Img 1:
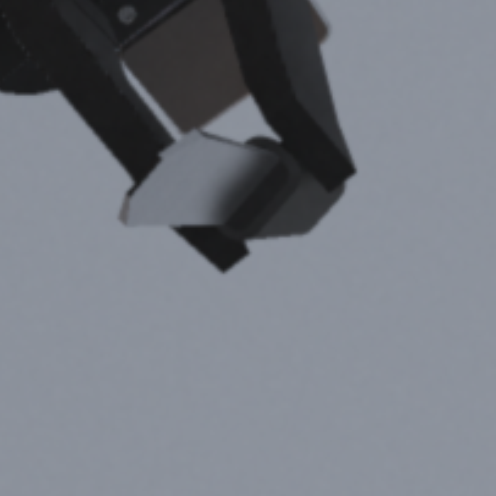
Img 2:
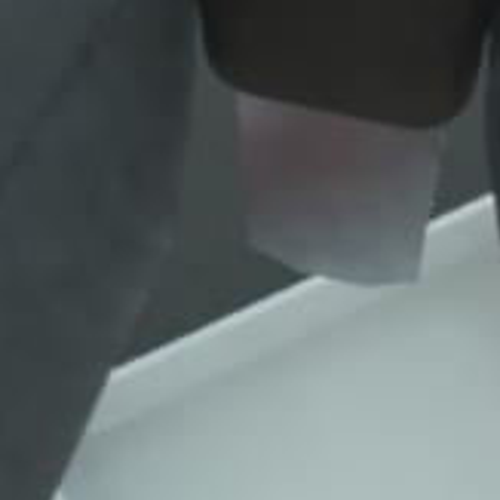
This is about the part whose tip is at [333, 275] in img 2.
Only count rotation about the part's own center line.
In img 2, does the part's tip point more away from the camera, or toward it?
away
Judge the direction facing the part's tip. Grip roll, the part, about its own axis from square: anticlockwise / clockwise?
anticlockwise
